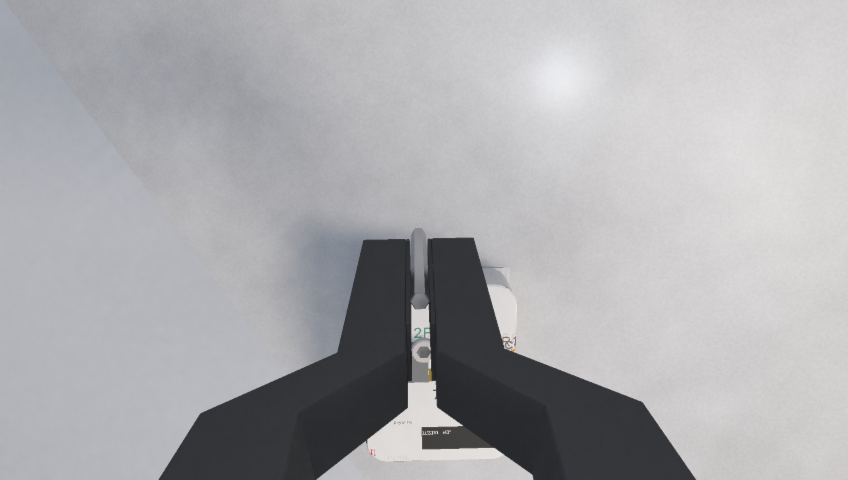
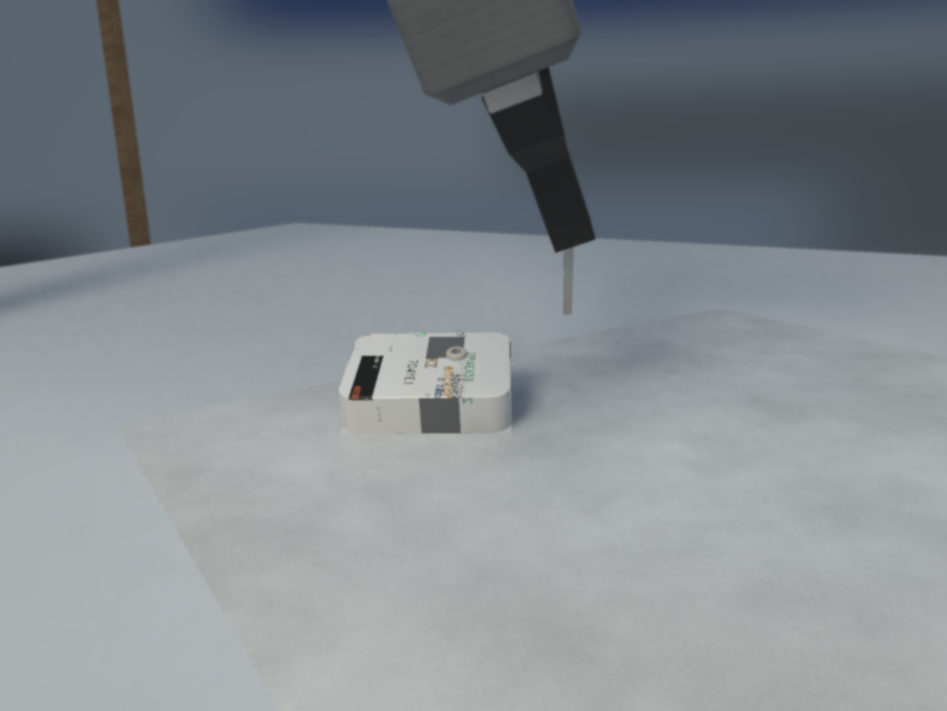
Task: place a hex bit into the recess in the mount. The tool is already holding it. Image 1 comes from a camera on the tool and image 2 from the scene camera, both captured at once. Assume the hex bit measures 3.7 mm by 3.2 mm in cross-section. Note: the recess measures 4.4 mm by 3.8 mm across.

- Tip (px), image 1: (418, 234)
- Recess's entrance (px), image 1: (423, 352)
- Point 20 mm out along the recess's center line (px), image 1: (424, 387)
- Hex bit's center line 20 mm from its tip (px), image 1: (419, 257)
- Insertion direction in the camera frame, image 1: [-0.02, -0.28, 0.96]
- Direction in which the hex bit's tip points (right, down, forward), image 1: [-0.02, -0.28, 0.96]
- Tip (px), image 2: (567, 313)
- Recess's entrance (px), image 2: (456, 351)
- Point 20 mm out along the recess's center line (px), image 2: (453, 302)
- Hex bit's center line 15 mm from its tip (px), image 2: (568, 275)
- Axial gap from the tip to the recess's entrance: 14.6 mm
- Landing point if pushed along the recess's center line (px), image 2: (566, 348)
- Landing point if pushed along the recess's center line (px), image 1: (418, 220)
